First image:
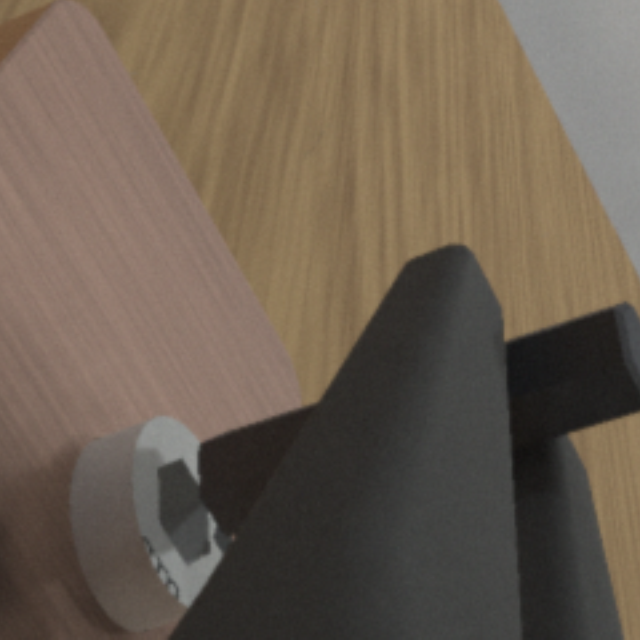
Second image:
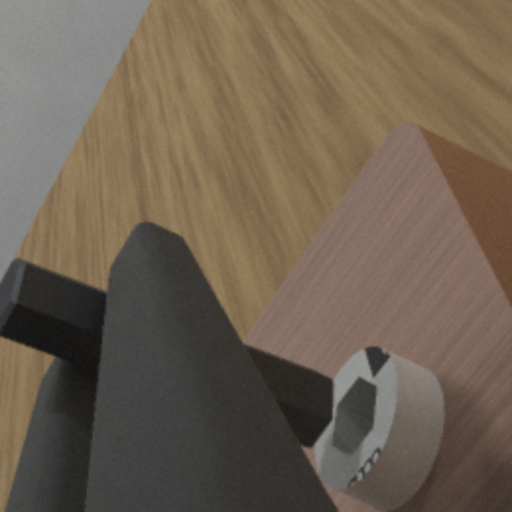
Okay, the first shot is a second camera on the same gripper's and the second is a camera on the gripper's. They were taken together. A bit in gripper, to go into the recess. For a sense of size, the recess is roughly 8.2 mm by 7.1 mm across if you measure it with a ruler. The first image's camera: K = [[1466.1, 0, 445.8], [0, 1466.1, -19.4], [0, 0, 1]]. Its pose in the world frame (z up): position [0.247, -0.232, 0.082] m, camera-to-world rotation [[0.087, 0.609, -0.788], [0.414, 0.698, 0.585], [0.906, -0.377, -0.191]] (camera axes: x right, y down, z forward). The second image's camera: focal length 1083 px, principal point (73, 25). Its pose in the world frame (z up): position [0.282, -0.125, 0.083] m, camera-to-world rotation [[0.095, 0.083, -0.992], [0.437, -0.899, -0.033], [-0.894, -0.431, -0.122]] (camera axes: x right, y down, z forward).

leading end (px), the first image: (220, 485)
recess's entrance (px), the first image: (184, 510)
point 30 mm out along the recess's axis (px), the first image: (563, 376)
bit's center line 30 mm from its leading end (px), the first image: (603, 364)
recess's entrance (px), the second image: (354, 416)
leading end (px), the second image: (316, 410)
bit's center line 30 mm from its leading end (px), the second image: (32, 304)
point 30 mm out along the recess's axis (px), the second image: (75, 291)
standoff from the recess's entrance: 3.6 mm
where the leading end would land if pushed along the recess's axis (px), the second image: (348, 424)
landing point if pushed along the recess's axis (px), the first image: (177, 500)
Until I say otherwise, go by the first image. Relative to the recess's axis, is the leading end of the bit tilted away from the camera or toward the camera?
away
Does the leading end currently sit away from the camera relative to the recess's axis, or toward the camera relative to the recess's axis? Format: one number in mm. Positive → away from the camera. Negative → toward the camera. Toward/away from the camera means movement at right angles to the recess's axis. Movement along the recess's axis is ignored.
-0.6
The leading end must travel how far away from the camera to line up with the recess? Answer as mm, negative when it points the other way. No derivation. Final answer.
+0.6
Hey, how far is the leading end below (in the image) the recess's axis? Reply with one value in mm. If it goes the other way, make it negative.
-0.8
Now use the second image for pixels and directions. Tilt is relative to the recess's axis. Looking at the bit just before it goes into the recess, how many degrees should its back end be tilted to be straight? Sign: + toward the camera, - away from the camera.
-3°
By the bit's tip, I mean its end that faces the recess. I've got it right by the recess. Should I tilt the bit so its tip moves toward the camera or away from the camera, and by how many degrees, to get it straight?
Tip toward the camera, 3°
